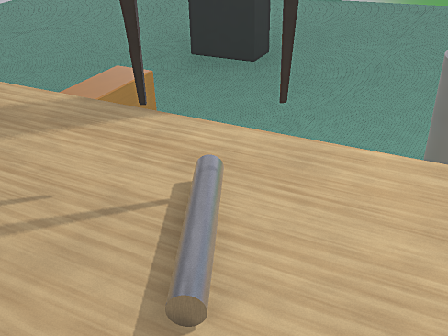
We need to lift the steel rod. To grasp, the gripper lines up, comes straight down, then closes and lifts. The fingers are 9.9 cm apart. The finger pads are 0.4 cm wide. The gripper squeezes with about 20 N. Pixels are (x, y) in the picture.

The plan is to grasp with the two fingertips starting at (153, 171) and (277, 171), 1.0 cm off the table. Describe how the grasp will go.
It swings in the fingers, since they grip too far from its center of mass.
